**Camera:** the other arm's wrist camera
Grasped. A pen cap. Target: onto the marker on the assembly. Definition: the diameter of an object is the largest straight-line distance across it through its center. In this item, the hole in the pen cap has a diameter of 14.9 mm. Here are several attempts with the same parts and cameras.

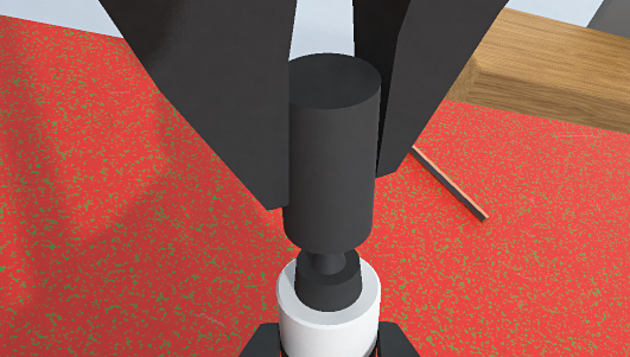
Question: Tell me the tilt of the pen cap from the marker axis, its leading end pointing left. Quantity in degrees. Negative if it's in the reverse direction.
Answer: 0.0
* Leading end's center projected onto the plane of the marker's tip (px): (327, 244)

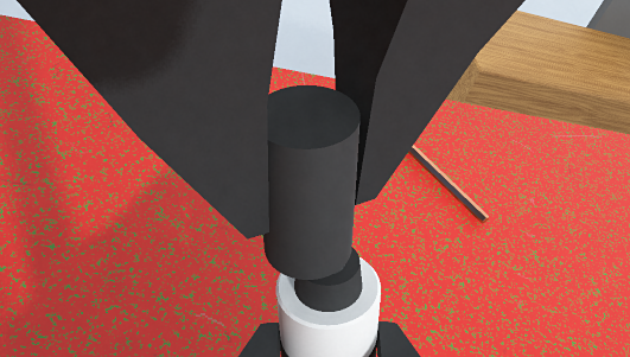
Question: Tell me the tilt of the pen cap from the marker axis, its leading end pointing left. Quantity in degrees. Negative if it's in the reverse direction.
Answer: 1.1
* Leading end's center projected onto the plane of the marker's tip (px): (308, 250)

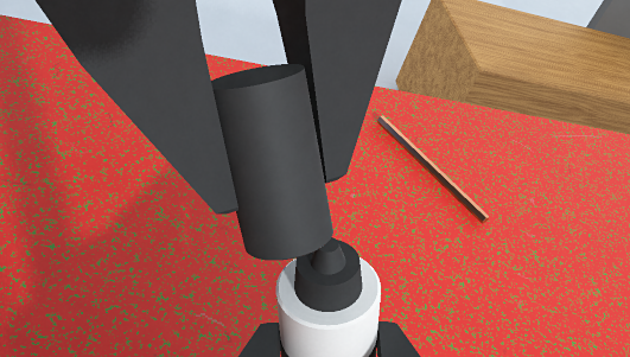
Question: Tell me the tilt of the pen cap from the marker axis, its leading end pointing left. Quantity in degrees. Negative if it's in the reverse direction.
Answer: -8.0
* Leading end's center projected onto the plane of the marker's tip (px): (290, 255)

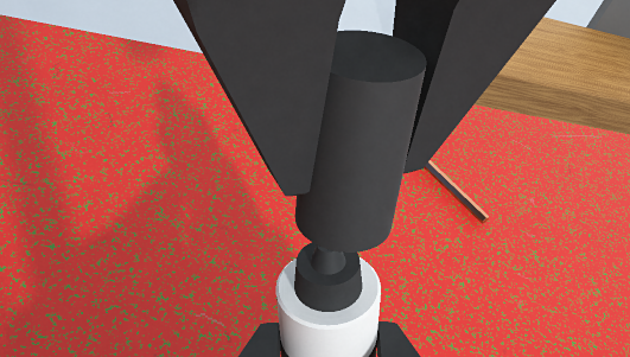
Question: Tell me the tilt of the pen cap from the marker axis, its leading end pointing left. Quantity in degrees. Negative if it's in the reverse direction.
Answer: 5.7
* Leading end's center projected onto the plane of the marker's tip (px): (342, 268)

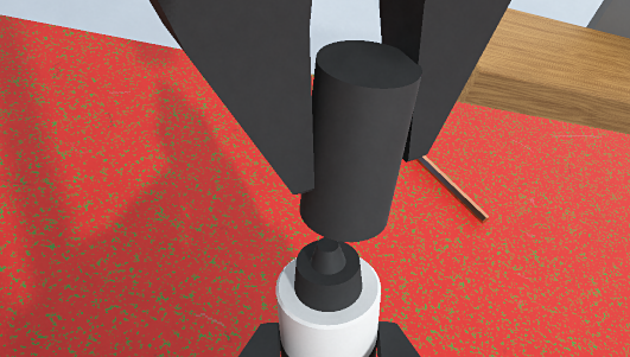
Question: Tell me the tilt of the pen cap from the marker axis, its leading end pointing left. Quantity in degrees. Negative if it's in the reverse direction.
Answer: 6.9
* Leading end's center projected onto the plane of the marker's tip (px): (343, 238)

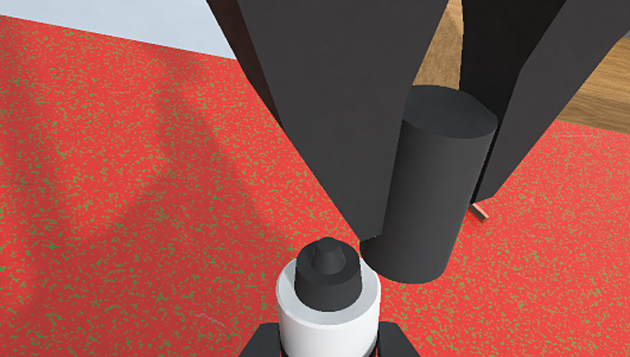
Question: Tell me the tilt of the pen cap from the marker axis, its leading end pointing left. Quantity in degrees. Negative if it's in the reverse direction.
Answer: 7.7
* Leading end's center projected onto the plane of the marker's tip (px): (402, 258)

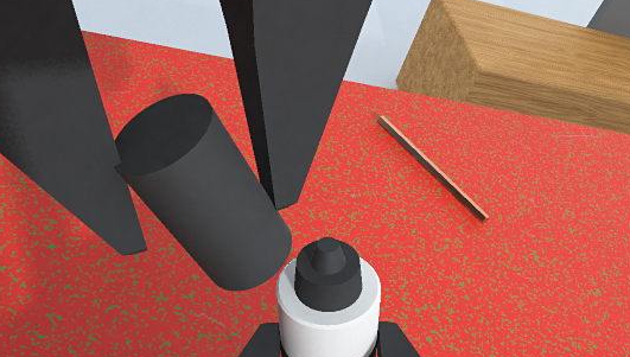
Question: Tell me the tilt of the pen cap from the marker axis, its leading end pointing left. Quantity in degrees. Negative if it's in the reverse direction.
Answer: -19.8
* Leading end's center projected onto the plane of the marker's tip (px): (252, 269)
